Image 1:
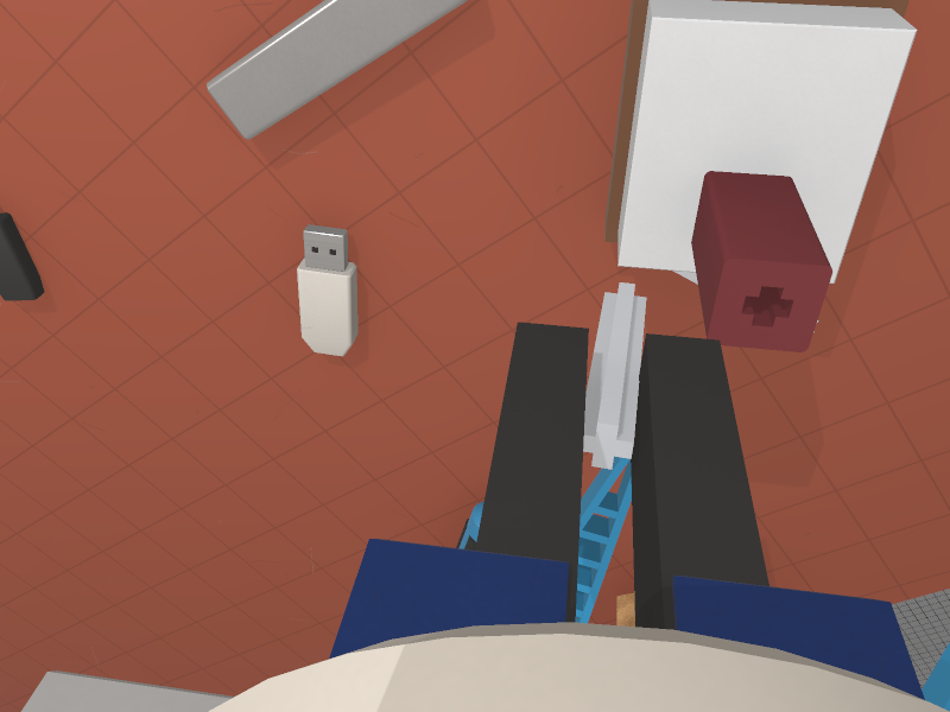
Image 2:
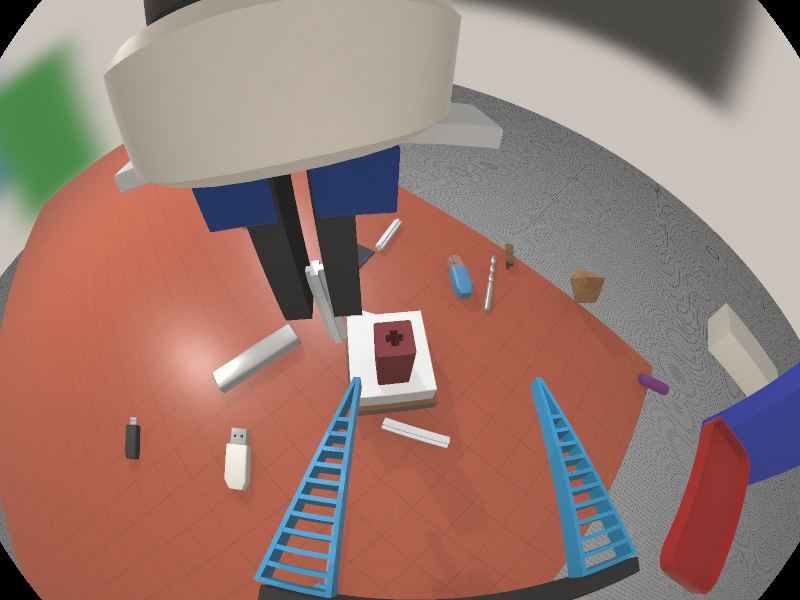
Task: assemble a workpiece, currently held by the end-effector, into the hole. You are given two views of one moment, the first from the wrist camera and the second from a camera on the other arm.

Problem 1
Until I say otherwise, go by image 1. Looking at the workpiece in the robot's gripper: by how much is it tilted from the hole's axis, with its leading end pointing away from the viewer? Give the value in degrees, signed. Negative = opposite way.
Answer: +5.7
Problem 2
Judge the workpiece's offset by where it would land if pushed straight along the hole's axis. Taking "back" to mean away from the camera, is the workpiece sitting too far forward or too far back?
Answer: too far forward
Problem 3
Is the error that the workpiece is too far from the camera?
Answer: No
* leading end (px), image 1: (624, 301)
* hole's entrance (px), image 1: (767, 307)
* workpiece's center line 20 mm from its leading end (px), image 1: (617, 356)
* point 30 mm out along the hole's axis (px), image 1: (796, 408)
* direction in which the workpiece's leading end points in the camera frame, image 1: [0.22, -0.51, 0.83]
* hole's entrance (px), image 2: (394, 338)
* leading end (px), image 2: (338, 336)
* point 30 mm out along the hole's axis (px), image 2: (397, 302)
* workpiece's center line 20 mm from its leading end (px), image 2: (329, 310)
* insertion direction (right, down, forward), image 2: [-0.06, 0.59, 0.81]
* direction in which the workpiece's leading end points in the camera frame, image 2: [0.03, 0.64, 0.77]
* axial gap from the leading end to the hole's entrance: 4.3 mm
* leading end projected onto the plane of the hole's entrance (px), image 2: (339, 340)
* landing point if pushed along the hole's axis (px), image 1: (624, 289)
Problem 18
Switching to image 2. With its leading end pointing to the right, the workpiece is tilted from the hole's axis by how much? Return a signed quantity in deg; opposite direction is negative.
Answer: +4.6
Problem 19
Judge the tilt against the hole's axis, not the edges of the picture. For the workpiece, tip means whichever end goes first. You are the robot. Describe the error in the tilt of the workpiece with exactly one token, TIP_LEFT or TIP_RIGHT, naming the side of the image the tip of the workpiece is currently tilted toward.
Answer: TIP_RIGHT
